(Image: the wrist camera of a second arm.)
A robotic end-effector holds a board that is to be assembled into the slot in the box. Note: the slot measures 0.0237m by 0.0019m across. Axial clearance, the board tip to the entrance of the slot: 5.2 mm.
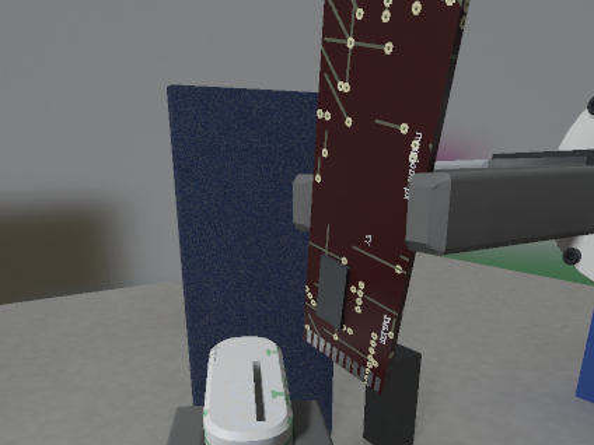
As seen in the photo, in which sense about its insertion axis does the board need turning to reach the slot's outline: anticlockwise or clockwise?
clockwise
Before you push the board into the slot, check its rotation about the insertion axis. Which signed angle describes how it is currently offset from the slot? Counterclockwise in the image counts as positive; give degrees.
+35.3°
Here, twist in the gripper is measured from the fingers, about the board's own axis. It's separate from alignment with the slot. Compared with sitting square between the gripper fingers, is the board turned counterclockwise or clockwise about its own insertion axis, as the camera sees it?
Counterclockwise
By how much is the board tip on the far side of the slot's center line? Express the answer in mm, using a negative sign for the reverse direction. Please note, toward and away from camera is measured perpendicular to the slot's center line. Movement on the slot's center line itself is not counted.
+2.3
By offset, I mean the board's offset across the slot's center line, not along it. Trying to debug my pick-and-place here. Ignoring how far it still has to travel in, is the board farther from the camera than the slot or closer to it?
Farther
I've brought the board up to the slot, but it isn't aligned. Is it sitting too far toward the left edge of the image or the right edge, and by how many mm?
The right edge, 18.0 mm
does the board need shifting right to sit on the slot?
no
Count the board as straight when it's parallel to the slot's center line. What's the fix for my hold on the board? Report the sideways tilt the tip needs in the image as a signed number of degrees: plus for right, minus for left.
1.8°
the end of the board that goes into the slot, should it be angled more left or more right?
right
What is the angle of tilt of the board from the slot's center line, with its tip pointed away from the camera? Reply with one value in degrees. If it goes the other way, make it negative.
+10.0
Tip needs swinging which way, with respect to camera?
Toward the camera.
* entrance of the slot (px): (258, 388)
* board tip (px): (341, 364)
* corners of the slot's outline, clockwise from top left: (252, 361), (260, 360), (266, 421), (256, 421)
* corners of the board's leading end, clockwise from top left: (302, 339), (307, 337), (386, 392), (380, 395)
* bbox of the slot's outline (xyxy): [252, 360, 266, 421]
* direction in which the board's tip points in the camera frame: [-0.01, 0.79, 0.61]
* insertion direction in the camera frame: [0.01, 0.89, 0.46]
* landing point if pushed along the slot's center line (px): (340, 384)
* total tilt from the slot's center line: 10.2°
